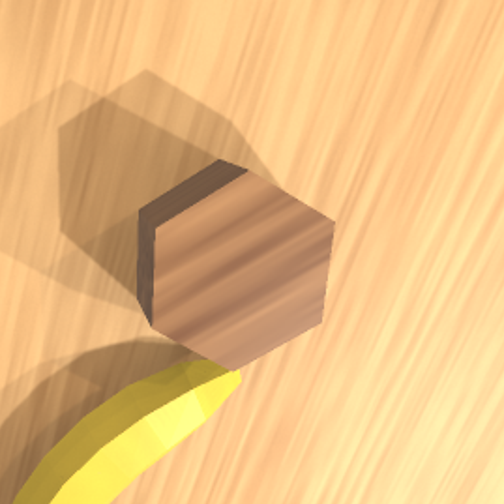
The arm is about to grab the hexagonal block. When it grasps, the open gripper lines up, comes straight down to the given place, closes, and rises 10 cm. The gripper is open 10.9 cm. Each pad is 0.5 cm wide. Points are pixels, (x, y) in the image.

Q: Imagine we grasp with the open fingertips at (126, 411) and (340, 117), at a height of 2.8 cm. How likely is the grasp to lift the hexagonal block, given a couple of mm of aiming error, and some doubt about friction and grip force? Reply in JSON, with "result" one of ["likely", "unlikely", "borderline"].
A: {"result": "likely"}
